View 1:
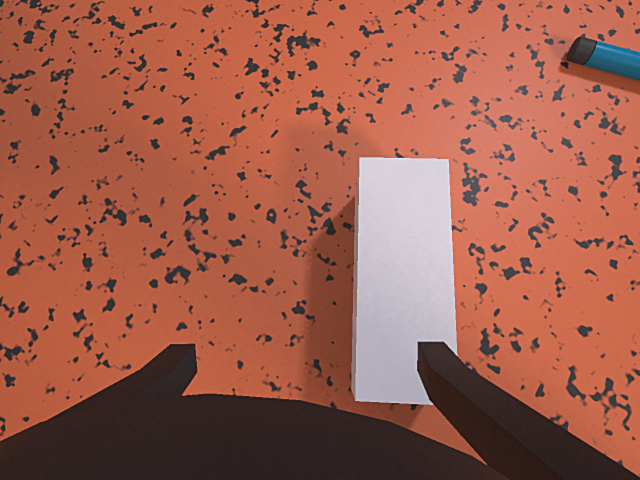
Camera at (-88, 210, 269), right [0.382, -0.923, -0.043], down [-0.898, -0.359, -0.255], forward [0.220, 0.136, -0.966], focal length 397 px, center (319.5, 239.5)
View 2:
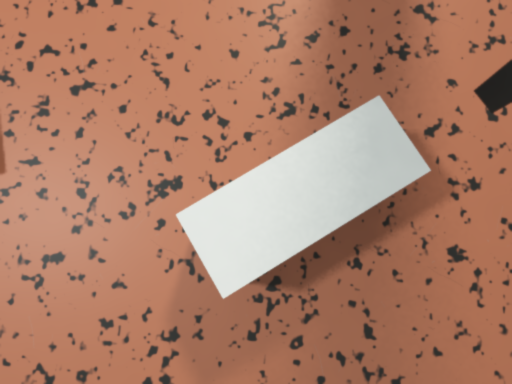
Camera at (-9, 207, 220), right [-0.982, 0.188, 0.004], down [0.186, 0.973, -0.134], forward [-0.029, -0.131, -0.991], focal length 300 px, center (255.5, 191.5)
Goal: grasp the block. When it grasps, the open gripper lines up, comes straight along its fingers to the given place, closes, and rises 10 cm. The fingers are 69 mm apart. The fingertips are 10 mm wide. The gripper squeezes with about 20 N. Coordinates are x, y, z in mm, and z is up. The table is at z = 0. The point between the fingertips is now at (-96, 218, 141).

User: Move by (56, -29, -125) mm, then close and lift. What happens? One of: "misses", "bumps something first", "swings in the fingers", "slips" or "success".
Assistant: success

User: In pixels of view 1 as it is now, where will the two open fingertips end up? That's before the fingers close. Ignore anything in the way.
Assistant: (342, 285) and (451, 284)
